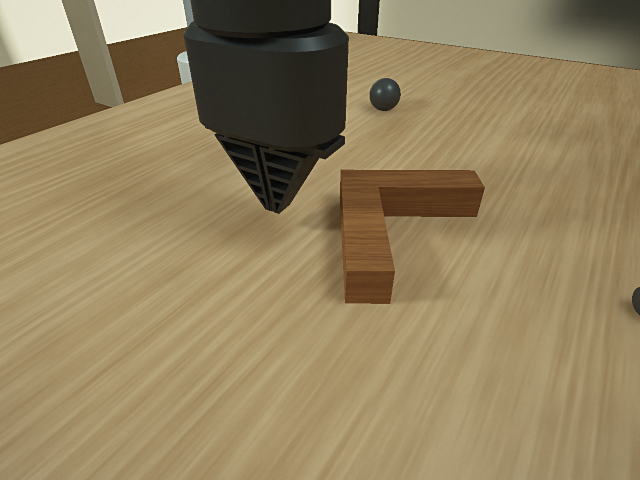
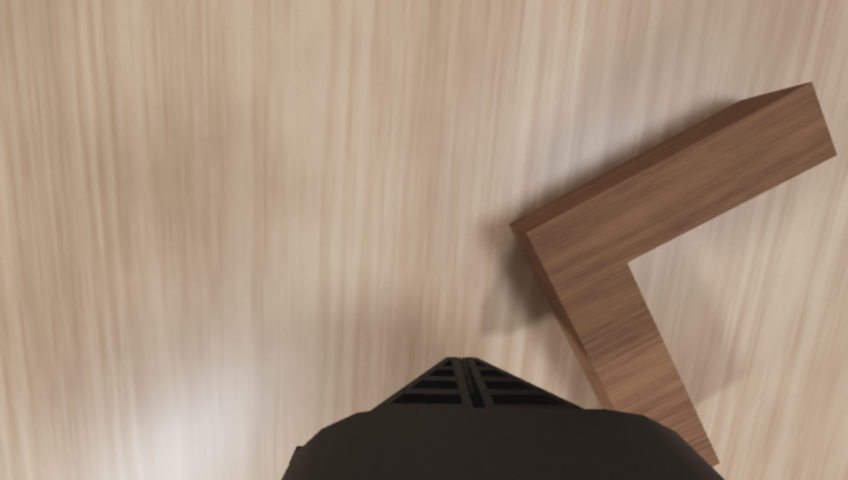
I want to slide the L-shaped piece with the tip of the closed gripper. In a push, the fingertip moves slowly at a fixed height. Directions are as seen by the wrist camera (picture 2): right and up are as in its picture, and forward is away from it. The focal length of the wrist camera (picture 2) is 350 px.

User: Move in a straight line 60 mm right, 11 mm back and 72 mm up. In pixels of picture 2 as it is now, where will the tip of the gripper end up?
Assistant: (626, 189)

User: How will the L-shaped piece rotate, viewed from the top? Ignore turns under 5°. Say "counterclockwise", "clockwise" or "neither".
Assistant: clockwise

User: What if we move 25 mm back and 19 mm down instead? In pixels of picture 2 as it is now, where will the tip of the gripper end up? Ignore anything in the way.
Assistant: (469, 459)

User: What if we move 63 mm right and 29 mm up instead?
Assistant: (617, 301)

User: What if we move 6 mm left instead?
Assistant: (446, 373)

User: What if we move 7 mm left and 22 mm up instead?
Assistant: (442, 317)
